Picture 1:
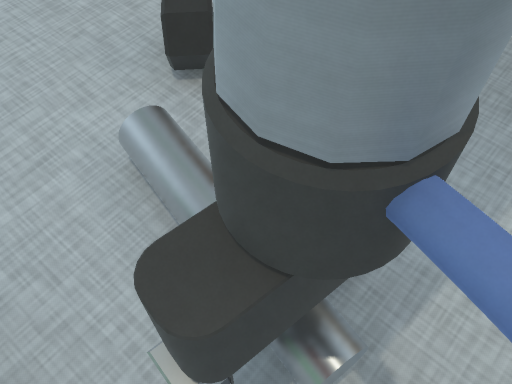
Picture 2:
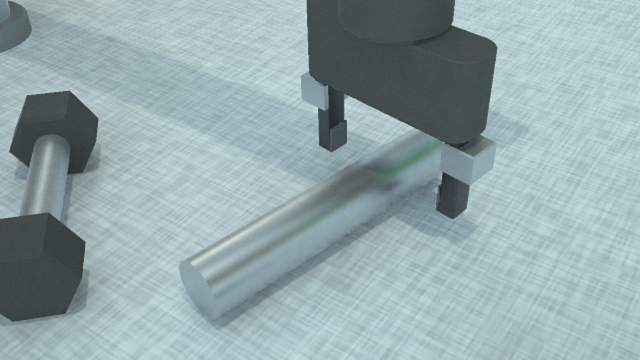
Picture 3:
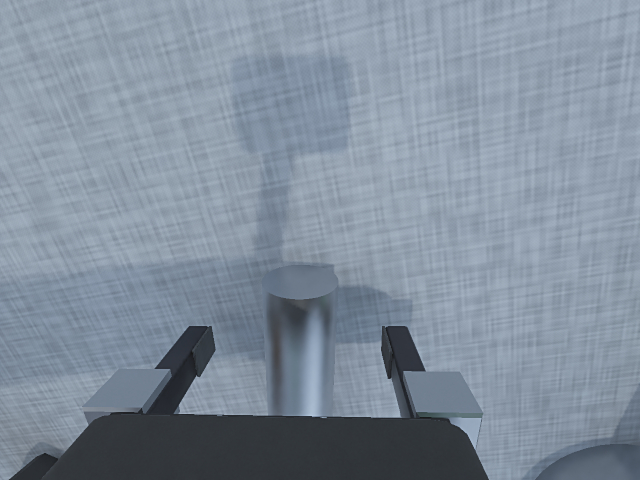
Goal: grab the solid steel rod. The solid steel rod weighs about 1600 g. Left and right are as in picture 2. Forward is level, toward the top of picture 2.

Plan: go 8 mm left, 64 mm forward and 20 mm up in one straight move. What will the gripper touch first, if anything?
The solid steel rod
